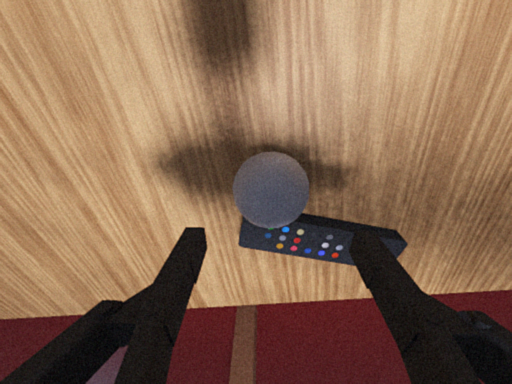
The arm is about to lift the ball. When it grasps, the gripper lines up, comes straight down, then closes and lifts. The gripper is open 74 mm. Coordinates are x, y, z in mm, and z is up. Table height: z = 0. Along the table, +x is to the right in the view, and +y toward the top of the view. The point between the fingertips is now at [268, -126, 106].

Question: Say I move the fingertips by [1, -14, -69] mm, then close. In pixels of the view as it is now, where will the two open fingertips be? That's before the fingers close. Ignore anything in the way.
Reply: [228, 192] and [317, 194]

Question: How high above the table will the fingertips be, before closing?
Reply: 36 mm

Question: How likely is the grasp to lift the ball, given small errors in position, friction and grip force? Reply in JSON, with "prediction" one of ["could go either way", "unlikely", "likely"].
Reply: {"prediction": "likely"}

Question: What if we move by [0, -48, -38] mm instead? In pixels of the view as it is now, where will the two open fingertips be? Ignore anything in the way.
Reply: [225, 249] and [318, 251]

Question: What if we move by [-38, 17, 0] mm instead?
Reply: [121, 208] and [277, 212]

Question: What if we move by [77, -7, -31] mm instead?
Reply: [336, 215] and [451, 217]

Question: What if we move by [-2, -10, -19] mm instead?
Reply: [213, 227] and [333, 230]

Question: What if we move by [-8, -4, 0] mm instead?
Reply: [191, 243] and [333, 247]

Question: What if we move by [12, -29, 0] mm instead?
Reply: [232, 275] and [360, 278]

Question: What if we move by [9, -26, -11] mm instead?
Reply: [229, 256] and [349, 259]

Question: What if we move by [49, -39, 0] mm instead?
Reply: [294, 287] and [418, 290]
